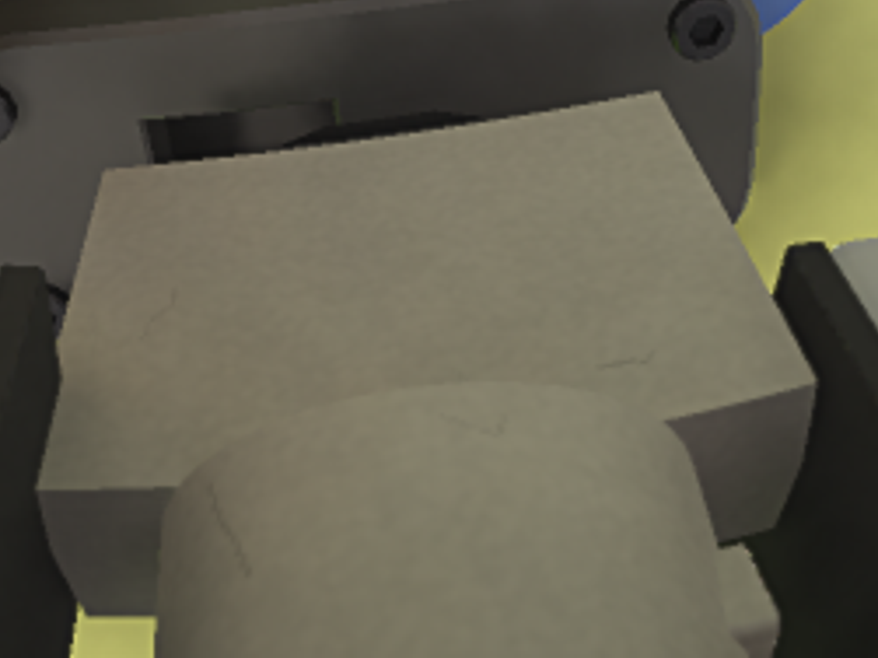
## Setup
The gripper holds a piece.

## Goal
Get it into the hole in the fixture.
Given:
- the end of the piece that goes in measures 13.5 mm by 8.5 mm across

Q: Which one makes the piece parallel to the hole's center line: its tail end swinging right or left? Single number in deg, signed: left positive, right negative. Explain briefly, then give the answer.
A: Tip at (384, 146)
30 mm back along its center line: (422, 463)
If it were straight, that would be at (425, 460)
The difference has a component of 2.5 px left
At about 19.97 px/mm, that's 2.5 / 19.97 = 0.1 mm
Its tail end leans asin(0.1 / 30) = 0° that way
Answer: 0

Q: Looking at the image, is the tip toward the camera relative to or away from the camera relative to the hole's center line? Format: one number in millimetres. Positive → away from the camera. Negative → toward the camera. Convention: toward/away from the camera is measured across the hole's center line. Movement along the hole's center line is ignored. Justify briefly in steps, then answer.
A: Tip at (384, 146), hole at (246, 163)
Gap along the axis ≈ 0.2 mm
Pushed straight in, it lands at (383, 145)
Its miss has a component of 13.7 px toward the camera
Scale that way ≈ 11.29 px/mm
Offset = 13.7 / 11.29 = 1.2 mm
Answer: -1.2

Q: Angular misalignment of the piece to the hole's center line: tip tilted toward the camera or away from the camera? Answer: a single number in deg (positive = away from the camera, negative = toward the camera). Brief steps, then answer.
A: Tip at (384, 146)
30 mm back along its center line: (422, 463)
If it were straight, that would be at (425, 460)
The difference has a component of 2.5 px away from the camera
At about 12.27 px/mm, that's 2.5 / 12.27 = 0.2 mm
Its tail end leans asin(0.2 / 30) = 0° that way
Answer: 0

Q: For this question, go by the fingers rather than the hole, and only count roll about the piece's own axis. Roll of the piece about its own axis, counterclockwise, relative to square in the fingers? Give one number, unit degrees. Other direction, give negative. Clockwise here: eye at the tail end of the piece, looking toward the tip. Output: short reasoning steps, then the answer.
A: Across its tip, its midline runs from (330, 154) to (437, 138)
Square in the fingers, that would run from (329, 147) to (437, 145)
So it's rolled about 9° counterclockwise
Answer: 9

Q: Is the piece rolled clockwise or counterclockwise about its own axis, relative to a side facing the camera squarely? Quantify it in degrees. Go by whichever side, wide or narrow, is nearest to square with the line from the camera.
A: counterclockwise, 1°
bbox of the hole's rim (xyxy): [143, 103, 346, 218]
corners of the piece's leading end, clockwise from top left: (325, 126), (434, 110), (440, 166), (335, 181)
